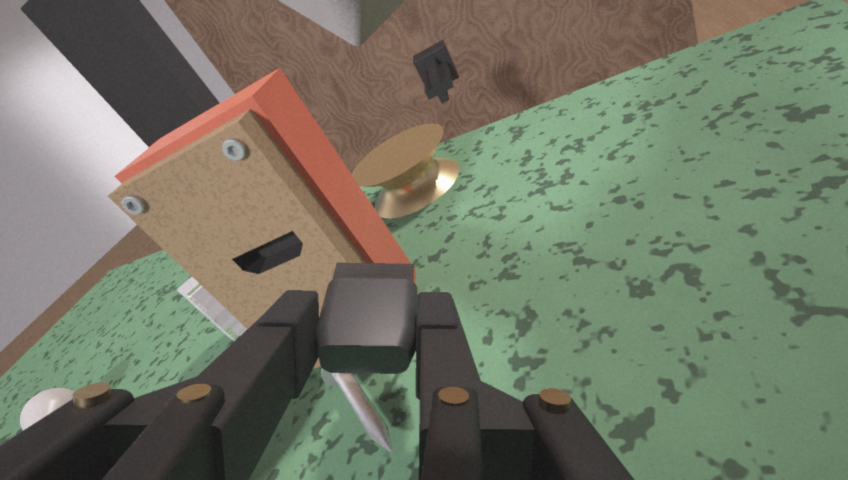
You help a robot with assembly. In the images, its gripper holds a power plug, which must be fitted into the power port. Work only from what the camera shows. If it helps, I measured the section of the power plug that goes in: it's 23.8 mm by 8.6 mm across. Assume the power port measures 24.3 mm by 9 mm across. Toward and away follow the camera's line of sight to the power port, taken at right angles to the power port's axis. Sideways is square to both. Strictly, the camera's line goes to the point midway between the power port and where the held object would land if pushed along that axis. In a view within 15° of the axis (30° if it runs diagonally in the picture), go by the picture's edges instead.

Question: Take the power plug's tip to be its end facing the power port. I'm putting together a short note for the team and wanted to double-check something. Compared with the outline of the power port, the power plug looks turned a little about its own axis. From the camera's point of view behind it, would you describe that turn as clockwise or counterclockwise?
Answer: Clockwise

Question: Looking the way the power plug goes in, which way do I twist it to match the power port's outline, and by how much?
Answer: Counterclockwise, 28.1°

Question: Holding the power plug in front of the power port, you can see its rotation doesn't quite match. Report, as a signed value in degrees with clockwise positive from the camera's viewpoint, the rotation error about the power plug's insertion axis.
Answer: +28.1 degrees

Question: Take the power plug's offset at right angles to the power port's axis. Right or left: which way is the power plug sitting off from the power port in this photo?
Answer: right

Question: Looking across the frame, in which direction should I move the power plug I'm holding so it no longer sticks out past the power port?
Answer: To the left.
